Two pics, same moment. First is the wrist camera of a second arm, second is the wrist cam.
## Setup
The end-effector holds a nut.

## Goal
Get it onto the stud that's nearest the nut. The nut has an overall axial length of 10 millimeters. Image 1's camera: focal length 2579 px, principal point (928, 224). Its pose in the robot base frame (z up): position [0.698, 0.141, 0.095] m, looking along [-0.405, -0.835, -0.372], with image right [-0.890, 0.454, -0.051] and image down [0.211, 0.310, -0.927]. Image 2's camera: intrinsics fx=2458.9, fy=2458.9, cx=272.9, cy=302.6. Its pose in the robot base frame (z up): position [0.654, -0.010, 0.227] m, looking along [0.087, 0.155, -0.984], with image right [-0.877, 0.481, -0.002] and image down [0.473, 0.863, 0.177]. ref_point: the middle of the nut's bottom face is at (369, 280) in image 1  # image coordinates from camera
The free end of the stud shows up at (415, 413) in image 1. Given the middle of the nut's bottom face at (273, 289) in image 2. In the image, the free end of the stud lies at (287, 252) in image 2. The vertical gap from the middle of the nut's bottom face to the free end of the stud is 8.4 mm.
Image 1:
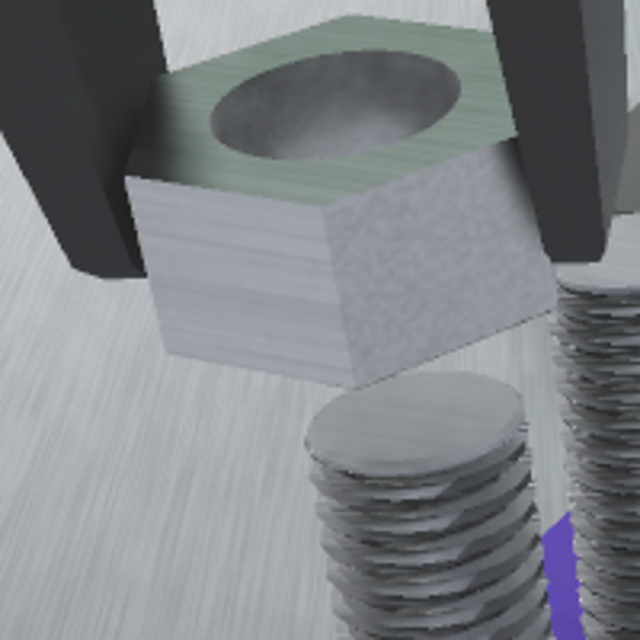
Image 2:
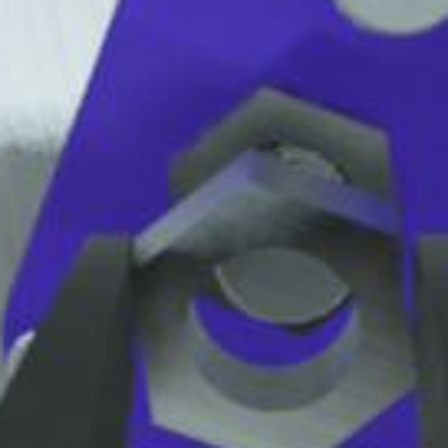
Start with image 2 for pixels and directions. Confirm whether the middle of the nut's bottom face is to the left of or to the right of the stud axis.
left

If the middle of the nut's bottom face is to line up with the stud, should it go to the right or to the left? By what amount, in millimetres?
1 mm right

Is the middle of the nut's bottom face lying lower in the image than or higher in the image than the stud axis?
lower

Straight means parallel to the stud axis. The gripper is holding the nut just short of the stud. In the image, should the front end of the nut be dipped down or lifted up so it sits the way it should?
down

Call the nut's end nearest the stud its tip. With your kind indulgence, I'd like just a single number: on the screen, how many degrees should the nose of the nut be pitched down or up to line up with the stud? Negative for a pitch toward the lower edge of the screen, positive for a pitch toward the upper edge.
-6.9°
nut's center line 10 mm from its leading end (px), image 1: (336, 106)
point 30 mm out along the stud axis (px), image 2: (288, 323)
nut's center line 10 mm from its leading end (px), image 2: (273, 329)
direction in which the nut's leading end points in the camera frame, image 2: [0.00, -0.30, 0.96]
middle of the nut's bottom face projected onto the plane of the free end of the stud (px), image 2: (273, 270)
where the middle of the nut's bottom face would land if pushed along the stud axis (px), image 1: (390, 426)

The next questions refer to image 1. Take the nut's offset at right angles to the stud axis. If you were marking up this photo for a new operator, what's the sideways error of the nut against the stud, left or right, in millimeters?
Left, 1 mm

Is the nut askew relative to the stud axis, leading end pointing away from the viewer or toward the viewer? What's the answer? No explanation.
away

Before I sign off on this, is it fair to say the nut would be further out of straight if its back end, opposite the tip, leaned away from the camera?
No
